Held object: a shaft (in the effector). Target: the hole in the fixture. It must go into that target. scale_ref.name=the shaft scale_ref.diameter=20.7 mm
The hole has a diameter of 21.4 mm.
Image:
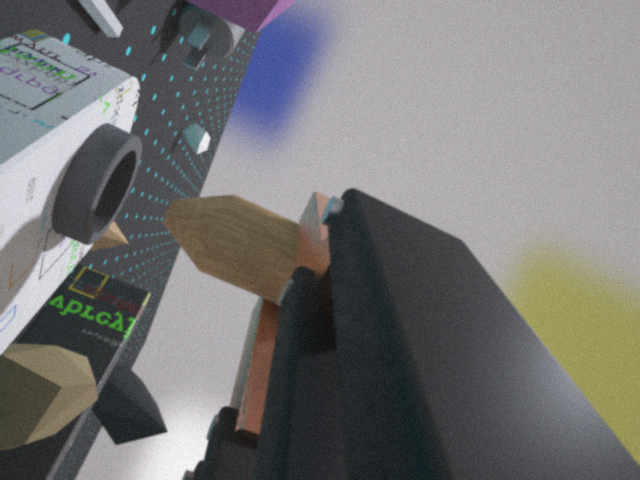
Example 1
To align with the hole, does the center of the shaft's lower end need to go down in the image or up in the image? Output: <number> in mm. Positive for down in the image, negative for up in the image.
1

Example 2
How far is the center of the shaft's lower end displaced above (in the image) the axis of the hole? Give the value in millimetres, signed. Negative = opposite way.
1
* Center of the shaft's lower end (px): [168, 211]
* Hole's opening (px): [115, 191]
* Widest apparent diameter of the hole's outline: 91 px
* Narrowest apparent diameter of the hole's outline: 22 px
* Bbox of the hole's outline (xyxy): [92, 150, 136, 233]
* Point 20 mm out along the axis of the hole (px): [195, 226]
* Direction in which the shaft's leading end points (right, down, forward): [-0.89, -0.41, -0.19]
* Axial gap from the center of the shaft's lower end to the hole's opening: 13 mm
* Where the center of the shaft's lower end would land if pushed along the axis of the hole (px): [117, 188]
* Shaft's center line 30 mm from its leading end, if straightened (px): [281, 261]
